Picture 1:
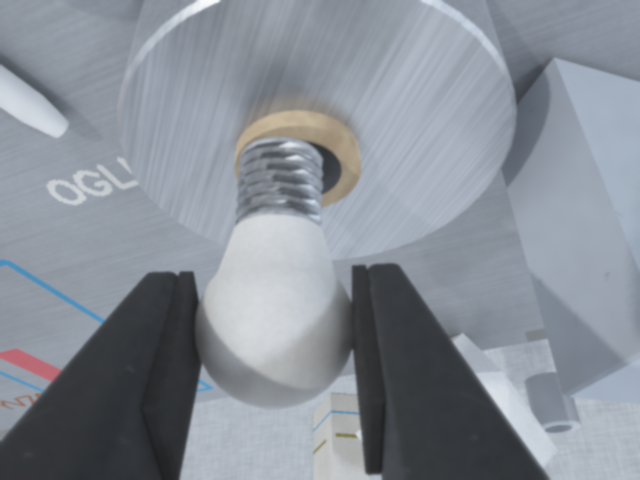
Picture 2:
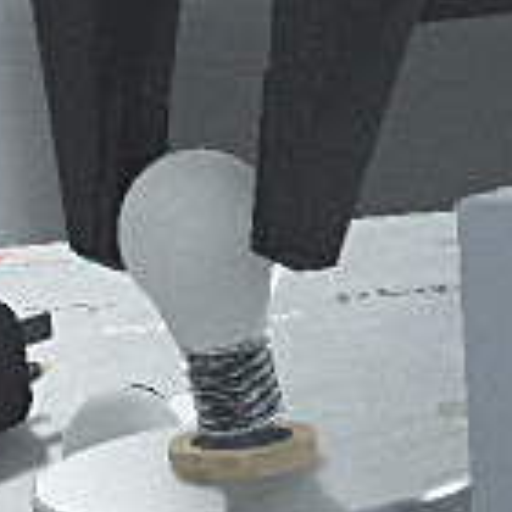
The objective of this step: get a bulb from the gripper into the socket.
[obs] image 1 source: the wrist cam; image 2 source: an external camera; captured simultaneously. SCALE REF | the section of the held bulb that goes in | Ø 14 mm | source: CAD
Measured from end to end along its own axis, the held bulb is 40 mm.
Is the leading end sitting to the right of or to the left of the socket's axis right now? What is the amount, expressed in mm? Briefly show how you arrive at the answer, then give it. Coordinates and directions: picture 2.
Leading end at (241, 420), socket at (241, 437)
Gap along the axis ≈ 1.3 mm
Pushed straight in, it lands at (242, 429)
Its miss has a component of 1.0 px to the right
Scale that way ≈ 6.68 px/mm
Offset = 1.0 / 6.68 = 0.1 mm
So: 0.1 mm right
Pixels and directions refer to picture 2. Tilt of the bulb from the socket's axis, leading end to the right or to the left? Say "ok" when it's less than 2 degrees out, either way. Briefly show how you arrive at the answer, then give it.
Leading end at (241, 420)
30 mm back along its center line: (198, 226)
If it were straight, that would be at (221, 216)
The difference has a component of 23.6 px to the left
At about 6.96 px/mm, that's 23.6 / 6.96 = 3.4 mm
Its rear end leans asin(3.4 / 30) = 7° that way, so its leading end points to the right
So: Right
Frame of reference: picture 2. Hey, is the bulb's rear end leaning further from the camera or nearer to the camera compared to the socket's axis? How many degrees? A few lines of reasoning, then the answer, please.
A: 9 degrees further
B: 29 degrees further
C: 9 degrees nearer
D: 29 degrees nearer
If it were straight, the bulb would be seen about 78° from end-on
It's seen about 69° from end-on
Its rear end leans 78 - 69 = 9° nearer to the camera, so its leading end points further from the camera
So: C
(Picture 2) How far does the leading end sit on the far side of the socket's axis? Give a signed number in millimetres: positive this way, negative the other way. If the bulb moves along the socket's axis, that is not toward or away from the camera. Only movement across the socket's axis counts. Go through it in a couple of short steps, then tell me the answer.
Picture 2: leading end at (241, 420), socket at (241, 437)
Picture 1: leading end at (281, 158), socket at (298, 172)
Let g be the gap along the axis, d the offset away from picture 2's camera, and s the offset to the right in picture 2
s ≈ 0.2 mm
In picture 2 it looks 2.6 mm out along the axis: 0.98 g + 0.22 d = 2.6
In picture 1 it looks -2.3 mm out along the axis: 0.75 g - 0.57 d - 0.35 s = -2.3
Solving: g = 1.4 mm, d = 5.7 mm
So: +5.7
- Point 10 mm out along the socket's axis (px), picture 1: (298, 217)
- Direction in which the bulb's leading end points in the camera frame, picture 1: [0.00, -0.91, 0.41]
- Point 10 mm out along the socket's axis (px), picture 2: (235, 370)
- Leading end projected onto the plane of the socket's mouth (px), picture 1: (281, 152)
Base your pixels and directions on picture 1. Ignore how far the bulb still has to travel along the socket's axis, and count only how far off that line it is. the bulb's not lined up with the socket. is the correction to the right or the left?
to the right
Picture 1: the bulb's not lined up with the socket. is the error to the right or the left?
to the left
